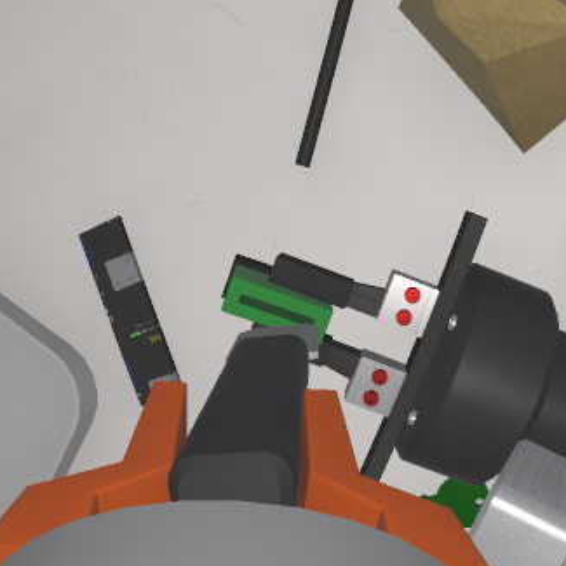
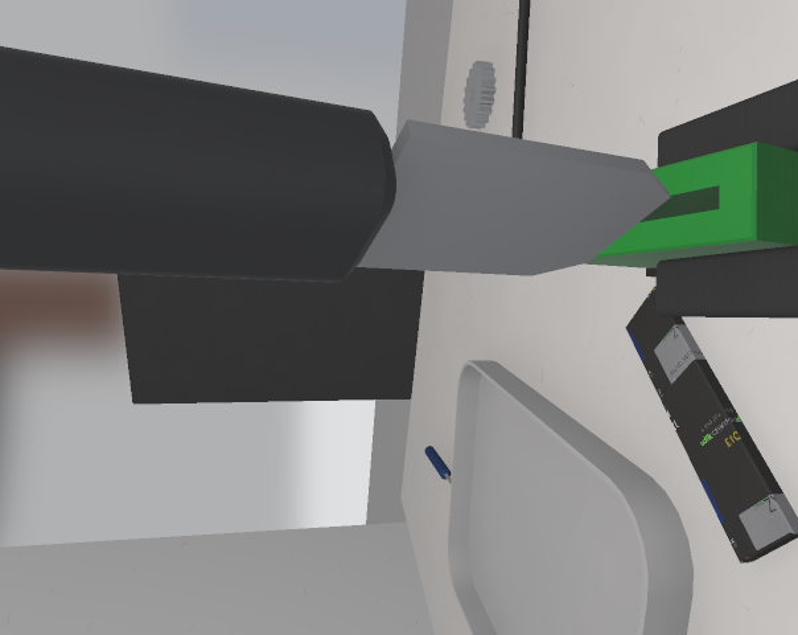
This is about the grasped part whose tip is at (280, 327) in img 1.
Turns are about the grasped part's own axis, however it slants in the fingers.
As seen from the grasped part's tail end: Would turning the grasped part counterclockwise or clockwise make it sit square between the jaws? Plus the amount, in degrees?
10 degrees clockwise
